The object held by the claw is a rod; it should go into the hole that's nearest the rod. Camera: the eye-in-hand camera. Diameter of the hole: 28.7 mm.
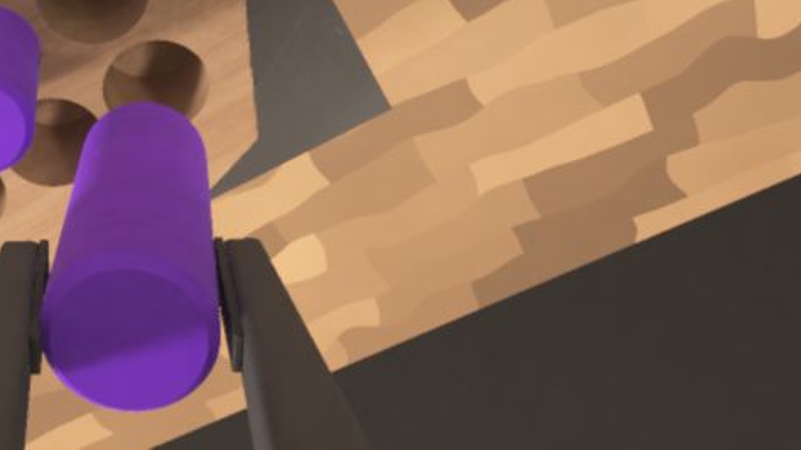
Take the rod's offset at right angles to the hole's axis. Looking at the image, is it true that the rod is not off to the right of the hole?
Yes
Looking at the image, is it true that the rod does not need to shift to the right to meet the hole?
No
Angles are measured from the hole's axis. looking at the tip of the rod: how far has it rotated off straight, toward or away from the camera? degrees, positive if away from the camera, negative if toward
+11°
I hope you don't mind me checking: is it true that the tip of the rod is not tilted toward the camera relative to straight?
Yes
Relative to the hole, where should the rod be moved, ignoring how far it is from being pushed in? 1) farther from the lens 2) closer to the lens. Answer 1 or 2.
1
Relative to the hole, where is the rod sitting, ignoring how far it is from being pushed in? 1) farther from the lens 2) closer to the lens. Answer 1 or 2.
2
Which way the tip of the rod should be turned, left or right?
It should be turned to the left.
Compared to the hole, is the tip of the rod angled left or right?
Right.
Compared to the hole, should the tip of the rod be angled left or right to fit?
Left.
